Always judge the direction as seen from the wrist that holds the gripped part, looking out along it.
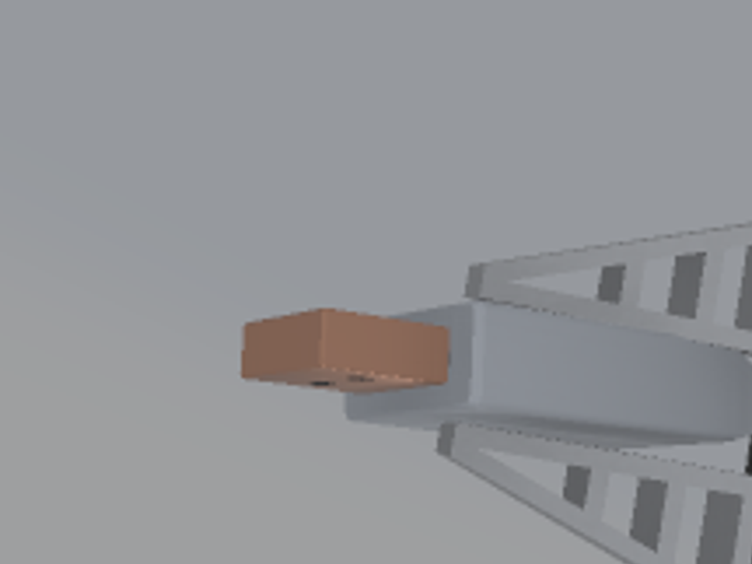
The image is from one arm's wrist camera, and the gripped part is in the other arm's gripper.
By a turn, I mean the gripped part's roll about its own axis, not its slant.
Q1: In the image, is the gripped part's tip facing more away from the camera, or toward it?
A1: toward
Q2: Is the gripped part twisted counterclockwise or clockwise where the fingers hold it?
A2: clockwise
